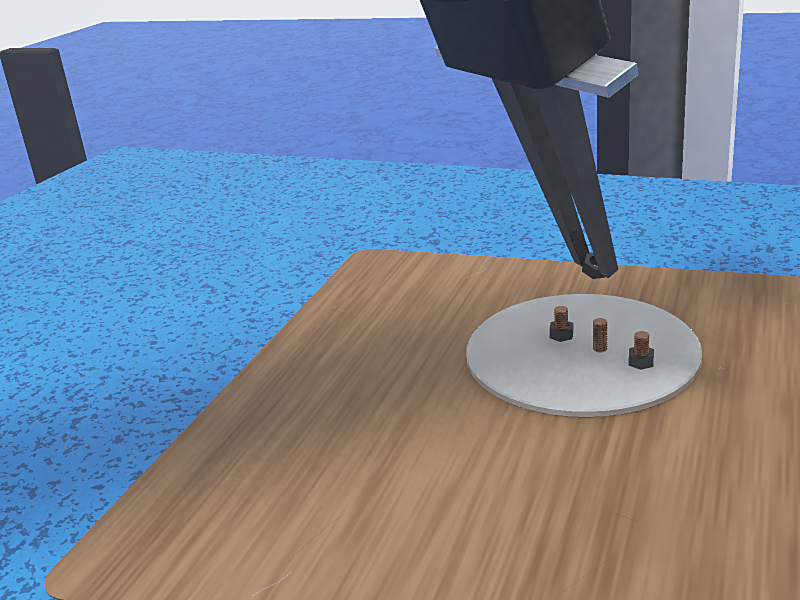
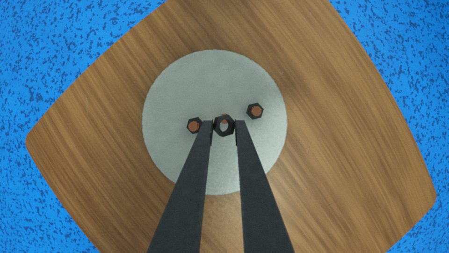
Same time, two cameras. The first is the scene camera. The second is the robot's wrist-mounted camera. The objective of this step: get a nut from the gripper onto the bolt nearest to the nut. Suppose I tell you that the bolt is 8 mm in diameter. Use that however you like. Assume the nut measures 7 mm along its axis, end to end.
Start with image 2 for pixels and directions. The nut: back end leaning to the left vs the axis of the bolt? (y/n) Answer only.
No

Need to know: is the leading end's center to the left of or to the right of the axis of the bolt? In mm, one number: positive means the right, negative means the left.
-1.6

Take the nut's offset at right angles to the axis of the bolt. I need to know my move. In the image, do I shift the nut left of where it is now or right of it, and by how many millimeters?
Right of it, 1.6 mm

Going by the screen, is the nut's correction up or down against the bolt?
The correction is up on the screen.

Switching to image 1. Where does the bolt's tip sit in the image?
[600, 321]

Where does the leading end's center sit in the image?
[594, 270]

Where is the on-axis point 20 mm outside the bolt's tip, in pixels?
[600, 288]

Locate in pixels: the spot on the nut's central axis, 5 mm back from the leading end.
[596, 263]

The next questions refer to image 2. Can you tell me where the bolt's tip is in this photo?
[224, 118]

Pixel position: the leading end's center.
[222, 125]

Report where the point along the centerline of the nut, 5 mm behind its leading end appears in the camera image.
[224, 125]

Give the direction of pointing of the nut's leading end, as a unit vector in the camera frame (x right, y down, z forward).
[-0.37, -0.07, 0.93]

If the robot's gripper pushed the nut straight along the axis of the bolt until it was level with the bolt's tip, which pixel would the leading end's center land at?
[222, 122]

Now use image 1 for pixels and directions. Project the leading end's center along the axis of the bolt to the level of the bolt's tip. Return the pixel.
[594, 321]
